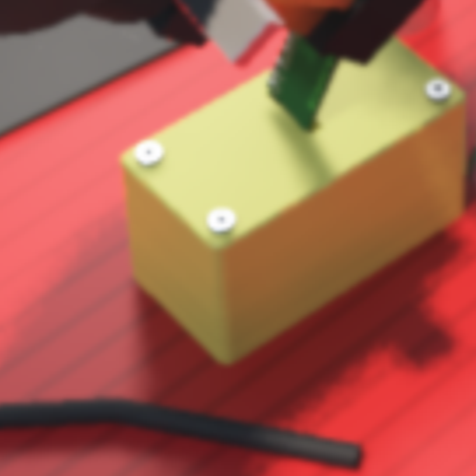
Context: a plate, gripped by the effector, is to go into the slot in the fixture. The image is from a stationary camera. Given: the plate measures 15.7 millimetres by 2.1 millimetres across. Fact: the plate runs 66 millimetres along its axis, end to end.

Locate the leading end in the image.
(287, 108)

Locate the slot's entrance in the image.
(294, 110)

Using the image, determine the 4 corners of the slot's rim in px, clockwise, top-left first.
(266, 93), (277, 87), (322, 126), (311, 133)

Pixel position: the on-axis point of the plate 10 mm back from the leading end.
(300, 78)

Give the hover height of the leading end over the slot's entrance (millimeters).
1.8

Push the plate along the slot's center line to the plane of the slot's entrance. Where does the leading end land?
(288, 114)

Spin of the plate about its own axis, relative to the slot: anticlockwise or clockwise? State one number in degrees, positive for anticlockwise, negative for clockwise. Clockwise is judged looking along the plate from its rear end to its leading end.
-1.1

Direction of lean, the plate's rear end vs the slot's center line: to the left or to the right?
Right

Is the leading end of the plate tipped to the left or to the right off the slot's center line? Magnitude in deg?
18.3° left
